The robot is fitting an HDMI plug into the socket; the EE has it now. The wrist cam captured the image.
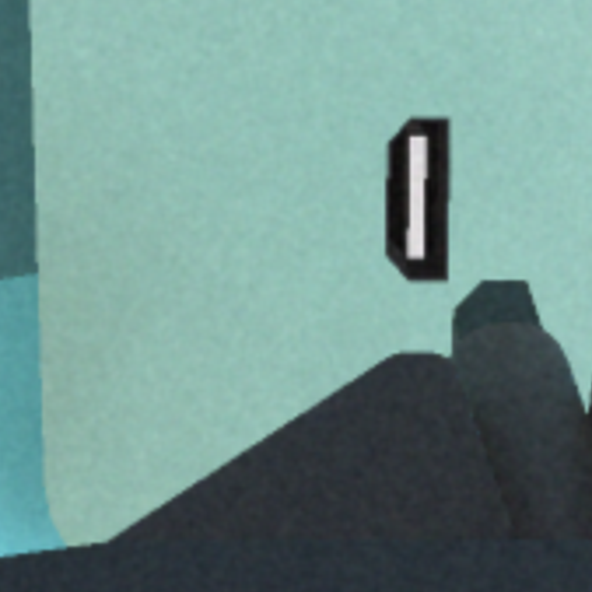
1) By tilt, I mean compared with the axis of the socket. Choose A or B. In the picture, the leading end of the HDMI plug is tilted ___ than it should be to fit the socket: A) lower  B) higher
B

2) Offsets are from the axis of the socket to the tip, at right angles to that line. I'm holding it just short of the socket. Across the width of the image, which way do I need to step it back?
To the left.

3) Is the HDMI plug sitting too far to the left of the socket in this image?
No

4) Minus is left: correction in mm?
-0.8 mm

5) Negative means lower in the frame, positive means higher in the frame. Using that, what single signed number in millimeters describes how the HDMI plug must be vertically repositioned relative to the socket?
+1.3 mm

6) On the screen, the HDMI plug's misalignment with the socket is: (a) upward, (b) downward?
(b) downward

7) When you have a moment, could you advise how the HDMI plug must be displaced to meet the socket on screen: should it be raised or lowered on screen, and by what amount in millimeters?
Raised, 1.3 mm
